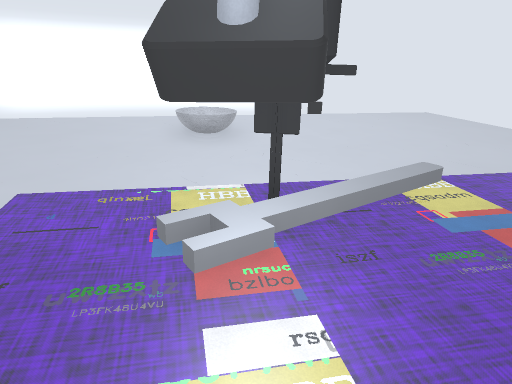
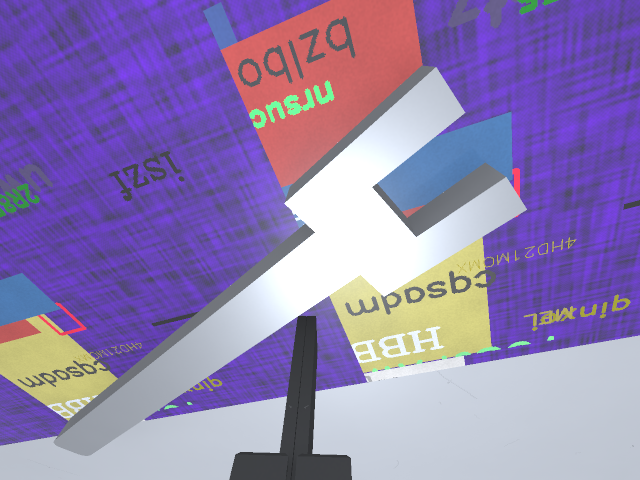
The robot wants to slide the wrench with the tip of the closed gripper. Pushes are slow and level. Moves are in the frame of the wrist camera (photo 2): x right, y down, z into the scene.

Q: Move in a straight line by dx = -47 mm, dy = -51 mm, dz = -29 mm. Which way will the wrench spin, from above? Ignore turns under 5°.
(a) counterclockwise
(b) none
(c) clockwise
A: a

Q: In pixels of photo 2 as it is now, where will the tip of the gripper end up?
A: (157, 201)

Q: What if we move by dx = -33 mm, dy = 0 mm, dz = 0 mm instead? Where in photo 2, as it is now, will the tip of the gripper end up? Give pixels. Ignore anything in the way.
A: (229, 332)

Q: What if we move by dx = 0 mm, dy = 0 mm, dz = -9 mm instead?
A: (307, 339)
